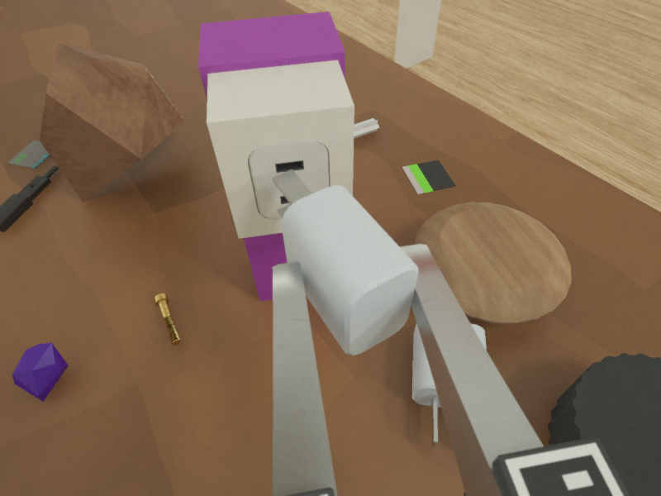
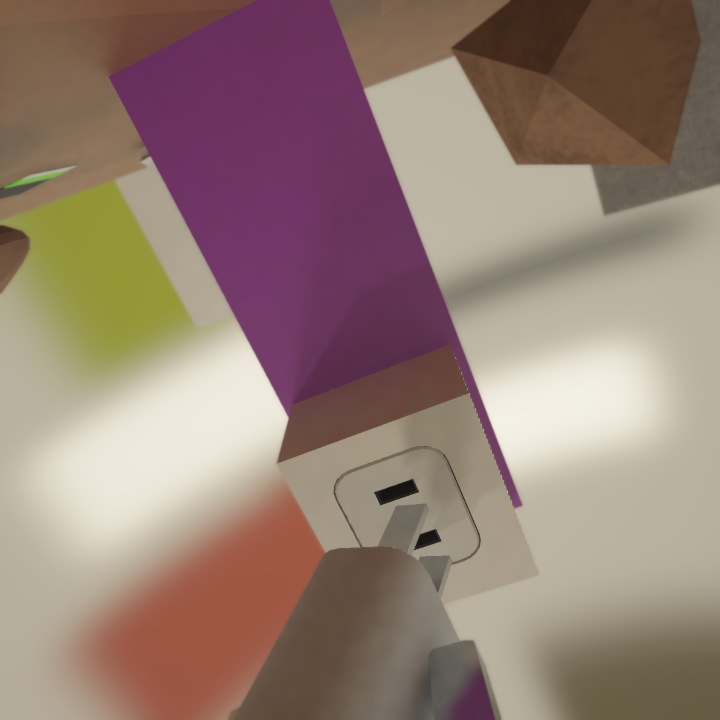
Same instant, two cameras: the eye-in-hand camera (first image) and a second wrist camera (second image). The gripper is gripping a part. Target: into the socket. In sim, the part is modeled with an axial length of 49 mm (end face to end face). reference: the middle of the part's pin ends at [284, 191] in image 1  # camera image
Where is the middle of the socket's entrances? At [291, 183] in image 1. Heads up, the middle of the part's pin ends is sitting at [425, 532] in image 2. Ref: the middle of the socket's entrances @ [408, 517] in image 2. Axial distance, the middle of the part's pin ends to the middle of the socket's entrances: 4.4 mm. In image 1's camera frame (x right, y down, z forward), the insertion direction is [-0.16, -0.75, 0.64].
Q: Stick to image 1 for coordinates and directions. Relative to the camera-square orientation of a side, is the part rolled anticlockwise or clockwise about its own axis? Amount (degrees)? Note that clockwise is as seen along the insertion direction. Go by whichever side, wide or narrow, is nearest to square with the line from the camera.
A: clockwise, 22°
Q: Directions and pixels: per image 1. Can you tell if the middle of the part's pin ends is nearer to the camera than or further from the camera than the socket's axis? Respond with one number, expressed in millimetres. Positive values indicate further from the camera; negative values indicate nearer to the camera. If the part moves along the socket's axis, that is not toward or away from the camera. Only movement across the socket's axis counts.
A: -1.3
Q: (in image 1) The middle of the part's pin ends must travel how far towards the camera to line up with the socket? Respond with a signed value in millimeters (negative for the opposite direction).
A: -1.3
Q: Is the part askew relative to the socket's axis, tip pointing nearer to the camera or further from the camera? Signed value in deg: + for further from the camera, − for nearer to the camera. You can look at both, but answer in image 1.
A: -1
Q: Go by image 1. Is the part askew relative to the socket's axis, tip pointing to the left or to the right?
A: left
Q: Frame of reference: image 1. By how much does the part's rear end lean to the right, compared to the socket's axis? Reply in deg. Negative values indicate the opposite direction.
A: 22
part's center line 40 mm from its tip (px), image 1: [360, 288]
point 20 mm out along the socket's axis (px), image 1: [299, 231]
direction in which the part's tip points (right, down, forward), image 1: [-0.52, -0.65, 0.55]
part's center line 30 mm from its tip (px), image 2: [371, 674]
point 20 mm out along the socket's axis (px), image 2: [416, 592]
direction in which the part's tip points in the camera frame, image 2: [0.36, -0.47, 0.80]
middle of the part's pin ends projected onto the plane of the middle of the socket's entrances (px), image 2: [422, 517]
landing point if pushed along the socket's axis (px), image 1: [282, 181]
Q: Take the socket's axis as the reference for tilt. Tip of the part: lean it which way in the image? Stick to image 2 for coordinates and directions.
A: Left
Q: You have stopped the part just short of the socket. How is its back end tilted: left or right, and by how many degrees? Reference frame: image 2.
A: Left, 21°
